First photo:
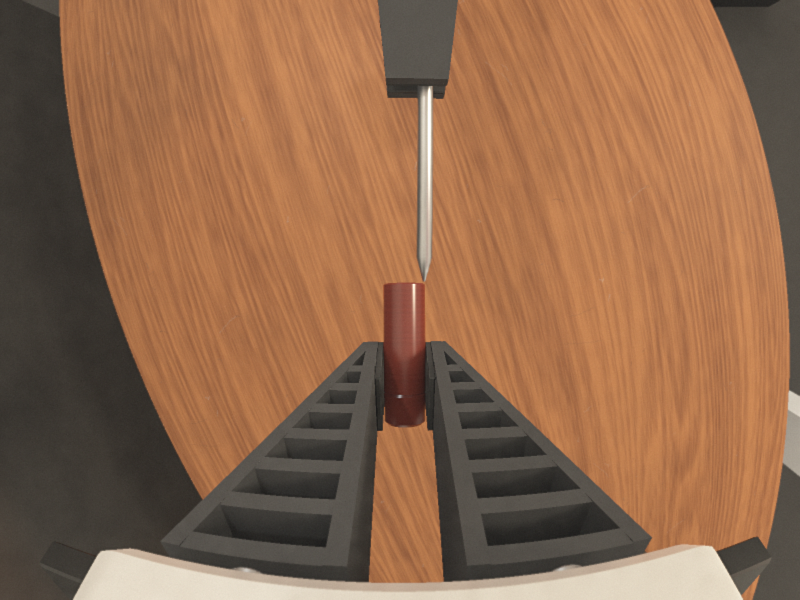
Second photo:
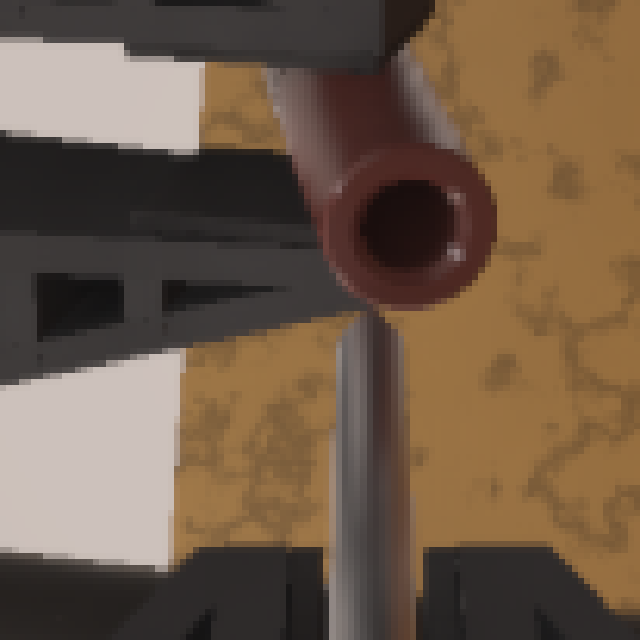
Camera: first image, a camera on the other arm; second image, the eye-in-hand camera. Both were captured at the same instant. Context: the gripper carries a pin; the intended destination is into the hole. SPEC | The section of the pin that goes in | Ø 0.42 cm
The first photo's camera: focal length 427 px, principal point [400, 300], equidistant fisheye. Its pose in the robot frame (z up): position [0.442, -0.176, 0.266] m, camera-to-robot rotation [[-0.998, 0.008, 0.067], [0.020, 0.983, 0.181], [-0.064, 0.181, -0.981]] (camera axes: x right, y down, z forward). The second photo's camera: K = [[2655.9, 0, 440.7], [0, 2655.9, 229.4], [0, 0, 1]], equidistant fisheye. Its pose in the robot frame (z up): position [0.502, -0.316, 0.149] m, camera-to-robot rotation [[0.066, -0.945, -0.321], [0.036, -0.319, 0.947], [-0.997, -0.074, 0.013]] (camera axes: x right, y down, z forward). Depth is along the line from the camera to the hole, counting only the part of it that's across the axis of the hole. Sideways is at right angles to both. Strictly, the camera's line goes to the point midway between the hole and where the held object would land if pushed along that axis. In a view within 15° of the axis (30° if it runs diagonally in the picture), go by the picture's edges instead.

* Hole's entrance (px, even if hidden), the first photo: [404, 283]

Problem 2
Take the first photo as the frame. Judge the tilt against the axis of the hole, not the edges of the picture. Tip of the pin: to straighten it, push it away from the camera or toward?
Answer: Toward

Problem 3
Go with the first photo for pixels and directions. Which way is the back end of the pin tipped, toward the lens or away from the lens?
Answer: Toward the lens
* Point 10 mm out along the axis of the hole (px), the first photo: [403, 246]
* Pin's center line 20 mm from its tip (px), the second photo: [371, 447]
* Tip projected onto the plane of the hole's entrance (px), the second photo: [370, 309]
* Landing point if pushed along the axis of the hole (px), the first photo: [423, 283]
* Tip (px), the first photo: [423, 281]

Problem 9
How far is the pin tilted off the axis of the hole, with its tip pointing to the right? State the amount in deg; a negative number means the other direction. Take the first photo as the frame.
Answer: -1

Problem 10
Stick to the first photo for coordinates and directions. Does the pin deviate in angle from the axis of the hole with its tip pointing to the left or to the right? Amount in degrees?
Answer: 1° left
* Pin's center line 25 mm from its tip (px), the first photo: [425, 185]
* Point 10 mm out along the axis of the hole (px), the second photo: [436, 285]

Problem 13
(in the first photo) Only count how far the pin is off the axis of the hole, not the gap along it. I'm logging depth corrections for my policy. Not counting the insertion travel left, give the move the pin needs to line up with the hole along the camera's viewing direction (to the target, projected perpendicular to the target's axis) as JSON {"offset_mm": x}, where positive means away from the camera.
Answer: {"offset_mm": 2}

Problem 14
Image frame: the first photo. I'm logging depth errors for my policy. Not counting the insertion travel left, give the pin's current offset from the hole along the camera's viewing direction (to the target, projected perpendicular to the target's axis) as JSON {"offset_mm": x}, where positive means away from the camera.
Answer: {"offset_mm": -2}
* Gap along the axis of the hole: 0 mm
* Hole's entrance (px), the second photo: [411, 229]
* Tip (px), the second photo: [370, 311]

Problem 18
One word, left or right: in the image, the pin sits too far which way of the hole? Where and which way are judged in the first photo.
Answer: right
